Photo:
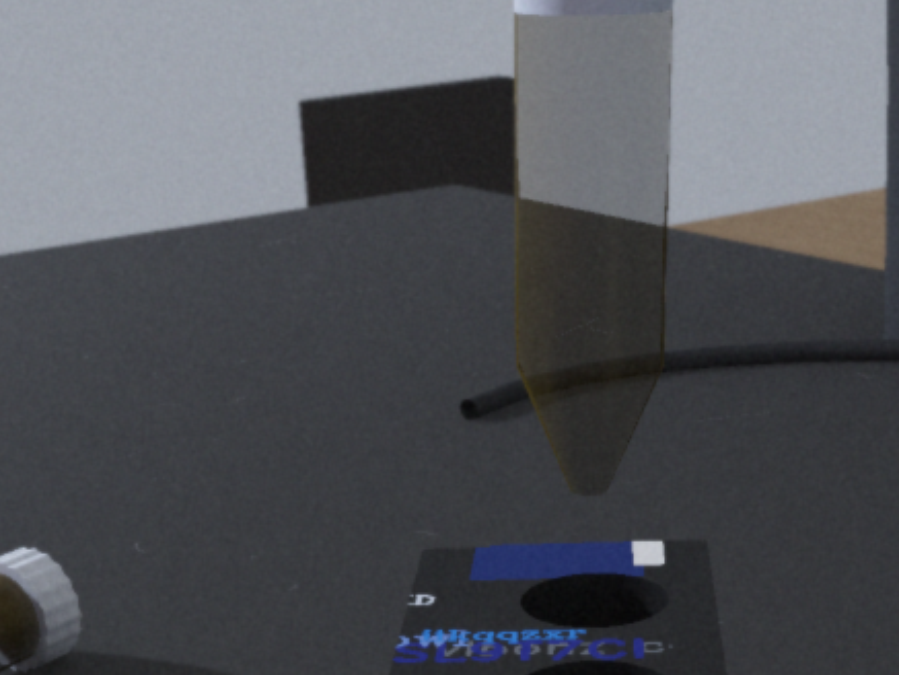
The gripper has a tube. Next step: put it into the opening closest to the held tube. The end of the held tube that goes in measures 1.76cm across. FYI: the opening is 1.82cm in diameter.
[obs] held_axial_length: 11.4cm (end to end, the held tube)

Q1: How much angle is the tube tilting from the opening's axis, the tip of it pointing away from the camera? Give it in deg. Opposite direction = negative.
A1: 0
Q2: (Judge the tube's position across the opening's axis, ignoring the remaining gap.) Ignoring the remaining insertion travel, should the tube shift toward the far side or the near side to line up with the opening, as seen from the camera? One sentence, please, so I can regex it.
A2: It should shift toward the near side.
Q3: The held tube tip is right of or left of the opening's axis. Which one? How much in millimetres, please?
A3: 0.2 mm left
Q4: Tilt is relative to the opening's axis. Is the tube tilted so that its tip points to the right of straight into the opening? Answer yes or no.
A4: no
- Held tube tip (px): [588, 490]
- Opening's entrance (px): [594, 599]
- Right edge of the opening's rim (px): [668, 597]
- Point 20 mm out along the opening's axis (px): [589, 443]
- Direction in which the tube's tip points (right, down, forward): [0.02, 0.95, 0.32]
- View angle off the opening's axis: 68°
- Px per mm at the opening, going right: 8.2
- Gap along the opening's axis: 13.4 mm
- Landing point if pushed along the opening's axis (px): [592, 592]
